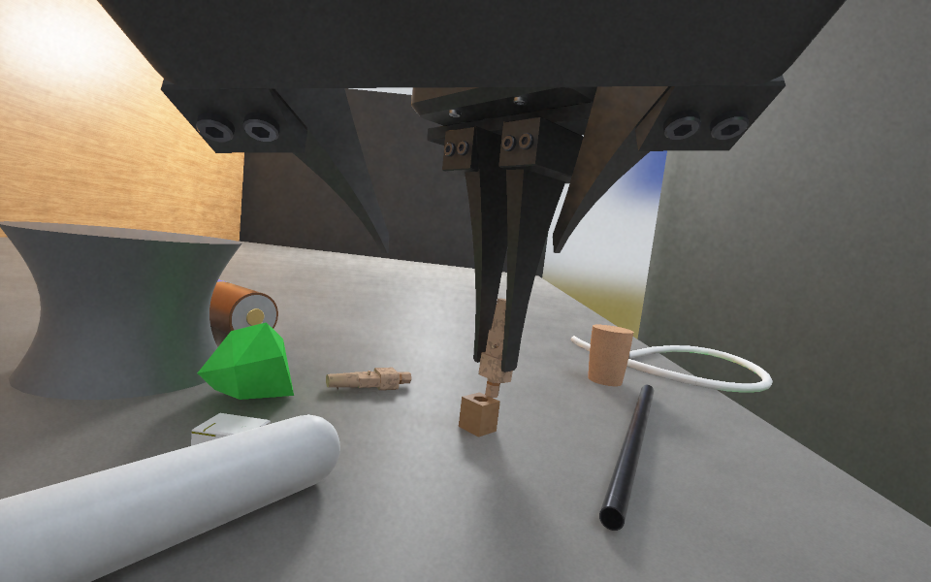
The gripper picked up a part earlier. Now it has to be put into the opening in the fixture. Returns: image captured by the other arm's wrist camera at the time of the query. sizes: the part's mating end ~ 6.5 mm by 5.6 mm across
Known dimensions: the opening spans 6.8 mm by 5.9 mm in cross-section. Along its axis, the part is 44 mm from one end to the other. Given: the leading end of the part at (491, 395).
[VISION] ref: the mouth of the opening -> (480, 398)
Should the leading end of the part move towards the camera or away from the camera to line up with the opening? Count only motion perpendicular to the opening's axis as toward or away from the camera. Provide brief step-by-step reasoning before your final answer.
Lower end at (491, 395), opening at (480, 398)
Gap along the axis ≈ 0.3 mm
Pushed straight in, it lands at (491, 396)
Its miss has a component of 4.2 px away from the camera
Scale that way ≈ 0.76 px/mm
Offset = 4.2 / 0.76 = 5.5 mm
Answer: Towards

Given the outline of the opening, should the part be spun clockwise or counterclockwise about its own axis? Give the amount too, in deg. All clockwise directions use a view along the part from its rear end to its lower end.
Can't tell exactly from this view: somewhere between 26° clockwise and 7° counterclockwise. A closer look or another angle would help.
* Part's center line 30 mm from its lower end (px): (502, 330)
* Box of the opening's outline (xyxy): [473, 396, 488, 401]
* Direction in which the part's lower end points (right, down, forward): [-0.15, 0.98, 0.10]
